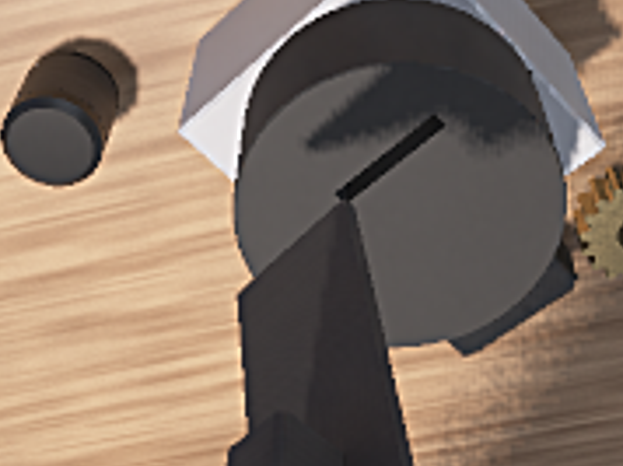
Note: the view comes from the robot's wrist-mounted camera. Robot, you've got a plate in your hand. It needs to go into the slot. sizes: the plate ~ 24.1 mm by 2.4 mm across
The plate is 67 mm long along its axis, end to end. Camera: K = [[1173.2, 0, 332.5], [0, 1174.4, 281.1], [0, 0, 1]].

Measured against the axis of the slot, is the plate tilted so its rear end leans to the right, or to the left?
right
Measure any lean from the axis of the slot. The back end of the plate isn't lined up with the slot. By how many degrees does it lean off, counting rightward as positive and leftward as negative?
+6°
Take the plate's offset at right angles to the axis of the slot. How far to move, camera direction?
6.5 mm away from the camera.
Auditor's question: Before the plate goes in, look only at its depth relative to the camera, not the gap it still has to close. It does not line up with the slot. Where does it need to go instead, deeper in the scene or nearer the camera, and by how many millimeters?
Deeper in the scene, 6.5 mm
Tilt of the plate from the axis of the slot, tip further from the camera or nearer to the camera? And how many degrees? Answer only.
nearer, 2 deg
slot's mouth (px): [389, 160]
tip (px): [294, 250]
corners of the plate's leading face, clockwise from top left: [236, 293], [343, 197], [354, 206], [247, 300]
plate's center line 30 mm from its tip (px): [313, 376]
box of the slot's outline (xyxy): [334, 113, 446, 204]
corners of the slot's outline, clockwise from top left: [334, 193], [434, 113], [446, 125], [345, 204]
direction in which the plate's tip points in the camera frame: [-0.11, -0.59, 0.80]
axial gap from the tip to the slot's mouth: 40.1 mm
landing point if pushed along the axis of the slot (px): [300, 130]
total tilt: 7 deg
